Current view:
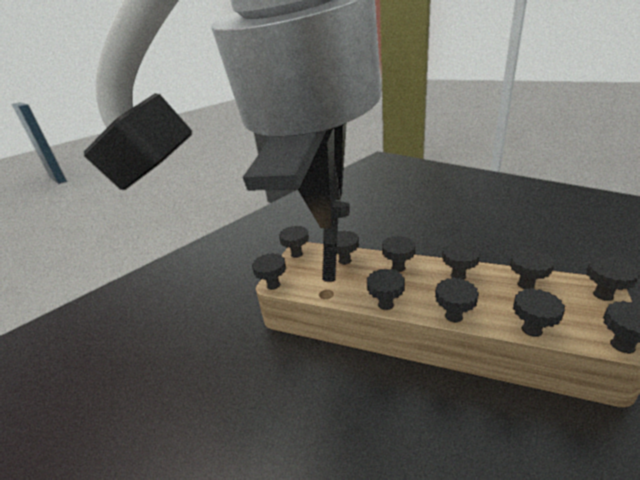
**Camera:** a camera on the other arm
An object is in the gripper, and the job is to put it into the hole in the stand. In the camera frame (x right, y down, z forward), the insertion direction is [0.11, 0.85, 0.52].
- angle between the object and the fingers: 27 deg
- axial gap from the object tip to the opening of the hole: 9.4 mm
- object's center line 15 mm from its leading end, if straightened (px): (326, 257)
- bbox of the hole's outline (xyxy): [318, 289, 334, 299]
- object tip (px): (328, 279)

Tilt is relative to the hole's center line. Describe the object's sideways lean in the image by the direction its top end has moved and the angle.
Right, 8°

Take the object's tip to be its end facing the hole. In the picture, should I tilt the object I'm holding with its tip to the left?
No
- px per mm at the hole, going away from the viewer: 1.2
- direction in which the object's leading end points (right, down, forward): [-0.02, 0.96, 0.28]

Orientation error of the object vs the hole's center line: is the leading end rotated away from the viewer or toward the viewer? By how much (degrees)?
15 deg toward
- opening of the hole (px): (326, 294)
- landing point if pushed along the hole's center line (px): (330, 293)
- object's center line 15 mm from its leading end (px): (329, 253)

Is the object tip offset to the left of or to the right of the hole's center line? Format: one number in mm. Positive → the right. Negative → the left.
2.4

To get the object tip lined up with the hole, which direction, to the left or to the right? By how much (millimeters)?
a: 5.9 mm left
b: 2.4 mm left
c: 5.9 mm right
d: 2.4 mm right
b
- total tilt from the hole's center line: 17 deg
